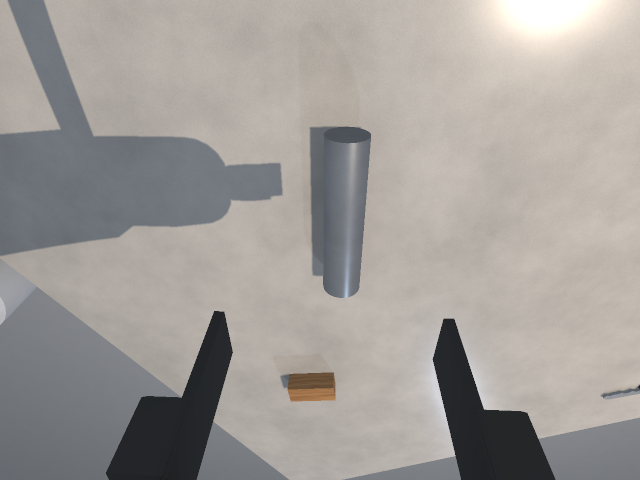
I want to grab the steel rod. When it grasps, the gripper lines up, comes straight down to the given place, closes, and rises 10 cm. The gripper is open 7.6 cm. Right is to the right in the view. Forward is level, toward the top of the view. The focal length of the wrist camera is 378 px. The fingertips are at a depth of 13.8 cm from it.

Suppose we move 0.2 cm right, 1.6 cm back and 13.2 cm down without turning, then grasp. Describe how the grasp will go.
It's held firmly, and lifts cleanly.
